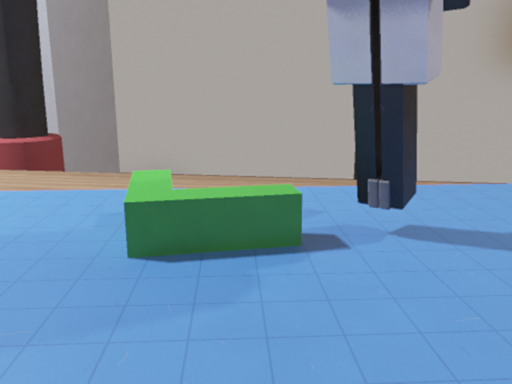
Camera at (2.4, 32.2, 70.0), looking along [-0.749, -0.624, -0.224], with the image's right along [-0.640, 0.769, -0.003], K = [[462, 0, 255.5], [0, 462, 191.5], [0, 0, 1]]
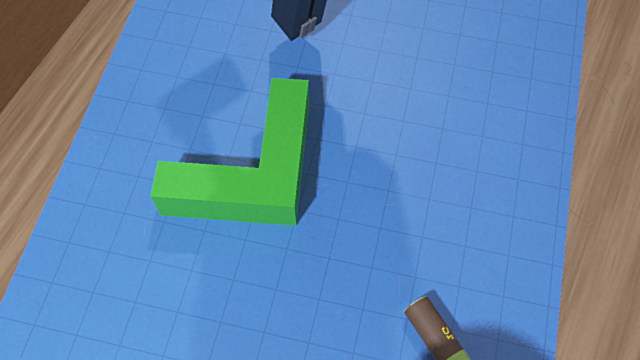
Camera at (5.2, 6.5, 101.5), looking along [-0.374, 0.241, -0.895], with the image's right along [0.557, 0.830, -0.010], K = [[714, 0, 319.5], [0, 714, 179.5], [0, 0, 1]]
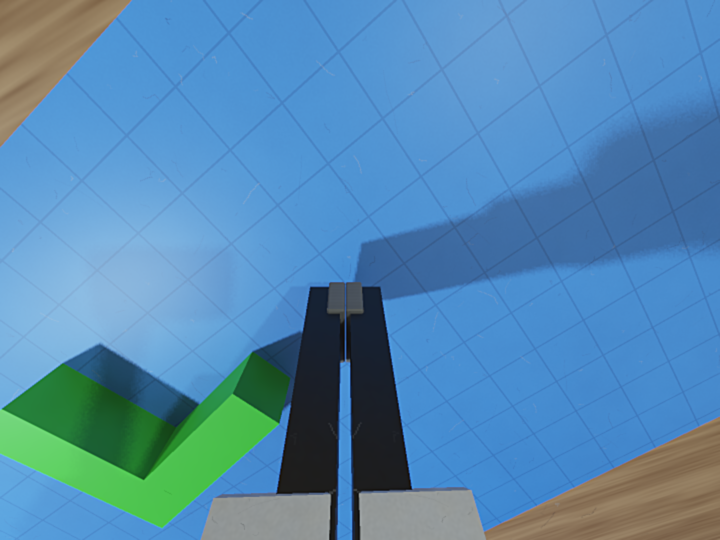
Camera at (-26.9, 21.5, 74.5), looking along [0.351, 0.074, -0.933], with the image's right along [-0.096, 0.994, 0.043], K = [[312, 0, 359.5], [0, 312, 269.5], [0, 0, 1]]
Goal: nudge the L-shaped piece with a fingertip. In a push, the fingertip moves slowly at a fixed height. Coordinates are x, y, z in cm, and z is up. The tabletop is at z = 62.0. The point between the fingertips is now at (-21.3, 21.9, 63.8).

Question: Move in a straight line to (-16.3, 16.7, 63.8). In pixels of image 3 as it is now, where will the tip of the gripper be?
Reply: (214, 403)

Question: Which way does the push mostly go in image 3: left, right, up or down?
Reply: left

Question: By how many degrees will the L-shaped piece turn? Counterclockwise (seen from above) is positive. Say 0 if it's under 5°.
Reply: 0

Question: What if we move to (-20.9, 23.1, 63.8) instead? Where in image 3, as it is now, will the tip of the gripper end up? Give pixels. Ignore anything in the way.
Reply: (373, 317)

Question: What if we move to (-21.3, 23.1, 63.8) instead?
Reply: (375, 309)

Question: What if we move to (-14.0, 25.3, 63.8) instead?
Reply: (404, 448)
